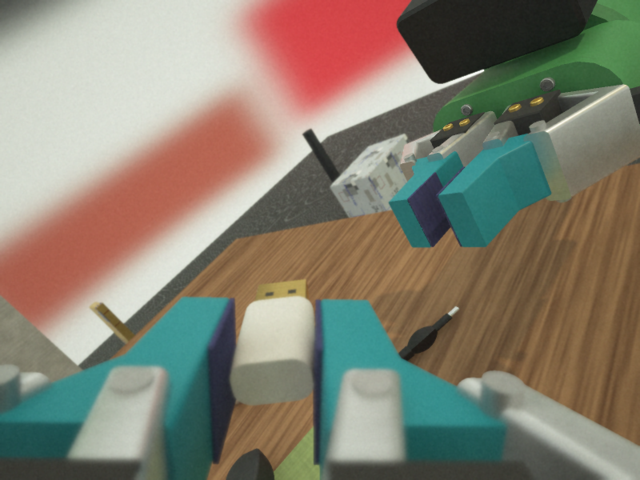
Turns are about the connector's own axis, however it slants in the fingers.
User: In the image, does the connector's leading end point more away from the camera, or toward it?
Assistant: away

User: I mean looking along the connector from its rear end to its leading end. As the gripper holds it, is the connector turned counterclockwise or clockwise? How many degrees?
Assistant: counterclockwise, 8.5°

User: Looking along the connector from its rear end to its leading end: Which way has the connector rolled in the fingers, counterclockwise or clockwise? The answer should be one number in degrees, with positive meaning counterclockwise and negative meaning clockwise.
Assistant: 8.5
